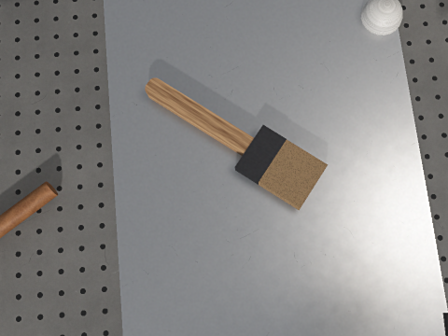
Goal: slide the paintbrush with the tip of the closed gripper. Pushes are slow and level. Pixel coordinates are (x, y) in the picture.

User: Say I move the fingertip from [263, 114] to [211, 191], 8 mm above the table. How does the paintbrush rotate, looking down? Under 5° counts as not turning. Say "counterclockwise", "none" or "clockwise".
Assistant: counterclockwise
